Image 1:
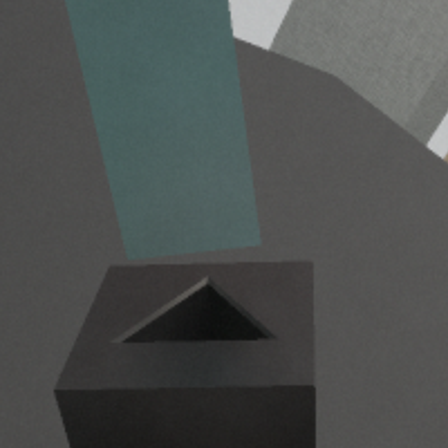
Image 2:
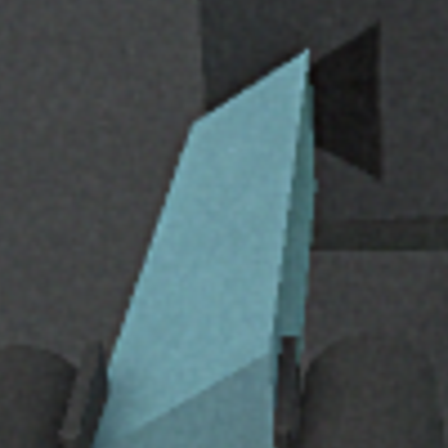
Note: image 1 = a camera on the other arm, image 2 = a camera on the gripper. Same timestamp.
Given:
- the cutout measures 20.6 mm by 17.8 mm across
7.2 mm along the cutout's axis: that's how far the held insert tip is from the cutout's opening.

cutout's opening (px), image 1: (198, 317)
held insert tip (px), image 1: (198, 240)
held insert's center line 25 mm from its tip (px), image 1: (159, 29)
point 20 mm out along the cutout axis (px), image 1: (179, 164)
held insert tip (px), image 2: (271, 121)
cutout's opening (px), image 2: (334, 106)
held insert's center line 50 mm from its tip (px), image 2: (246, 258)
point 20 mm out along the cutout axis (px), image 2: (346, 137)
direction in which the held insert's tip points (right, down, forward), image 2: [0.03, -0.49, 0.87]
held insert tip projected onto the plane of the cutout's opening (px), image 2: (269, 111)
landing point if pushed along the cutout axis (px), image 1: (203, 288)
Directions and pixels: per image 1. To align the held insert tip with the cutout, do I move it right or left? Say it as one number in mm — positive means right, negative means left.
-1.2
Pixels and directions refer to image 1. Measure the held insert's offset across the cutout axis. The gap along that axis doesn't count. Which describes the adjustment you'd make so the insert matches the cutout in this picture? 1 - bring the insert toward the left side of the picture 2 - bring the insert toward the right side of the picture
1
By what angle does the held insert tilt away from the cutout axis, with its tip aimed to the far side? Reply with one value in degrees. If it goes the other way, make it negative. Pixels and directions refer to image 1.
-6.0
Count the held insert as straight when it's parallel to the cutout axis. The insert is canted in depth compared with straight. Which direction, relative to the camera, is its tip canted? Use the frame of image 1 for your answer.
Toward the camera
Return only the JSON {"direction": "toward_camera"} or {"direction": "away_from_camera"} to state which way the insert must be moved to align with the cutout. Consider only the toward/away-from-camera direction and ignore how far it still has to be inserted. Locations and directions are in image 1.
{"direction": "toward_camera"}
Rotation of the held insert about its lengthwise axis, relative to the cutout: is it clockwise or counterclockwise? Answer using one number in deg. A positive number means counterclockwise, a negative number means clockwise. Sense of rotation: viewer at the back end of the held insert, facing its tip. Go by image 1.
1.0
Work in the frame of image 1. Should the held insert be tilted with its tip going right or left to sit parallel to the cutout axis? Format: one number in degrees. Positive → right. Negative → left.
-3.7
